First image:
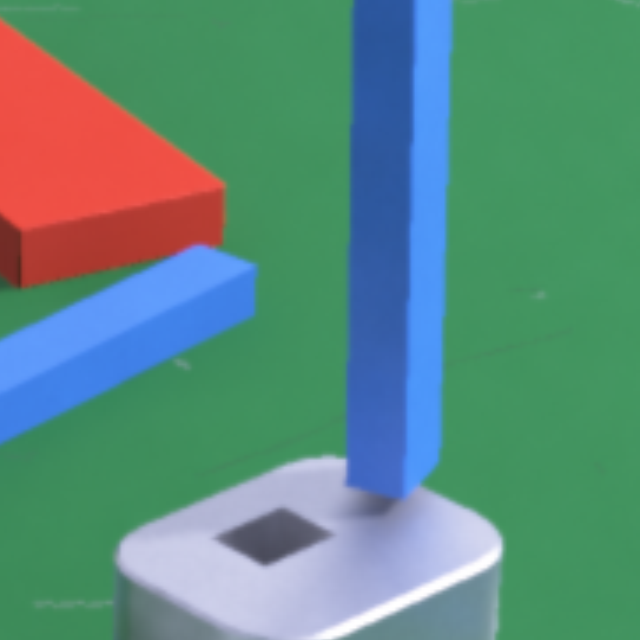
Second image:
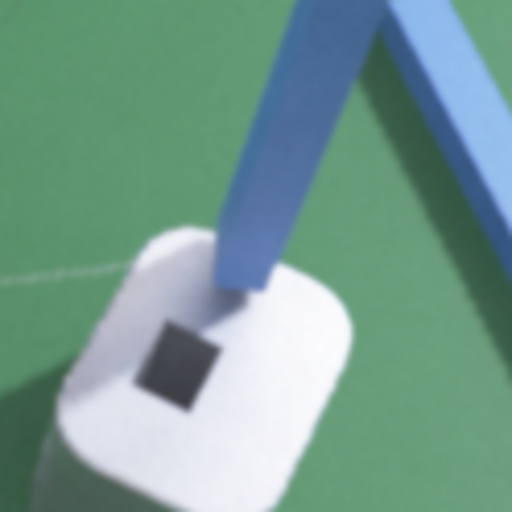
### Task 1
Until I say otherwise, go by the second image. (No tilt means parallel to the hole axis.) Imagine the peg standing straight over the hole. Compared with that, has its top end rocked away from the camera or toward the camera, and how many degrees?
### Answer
Toward the camera, 2 degrees.
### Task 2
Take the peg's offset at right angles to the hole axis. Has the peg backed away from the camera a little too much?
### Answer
Yes
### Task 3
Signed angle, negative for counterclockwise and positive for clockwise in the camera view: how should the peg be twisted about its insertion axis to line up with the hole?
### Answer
21°
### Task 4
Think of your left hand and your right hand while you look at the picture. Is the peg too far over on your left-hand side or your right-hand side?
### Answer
It's too far over on the right-hand side.
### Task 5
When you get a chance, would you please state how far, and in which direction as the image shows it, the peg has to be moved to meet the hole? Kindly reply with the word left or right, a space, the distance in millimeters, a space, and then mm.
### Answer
left 1.7 mm
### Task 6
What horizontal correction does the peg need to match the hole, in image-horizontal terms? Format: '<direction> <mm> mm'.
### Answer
left 1.7 mm
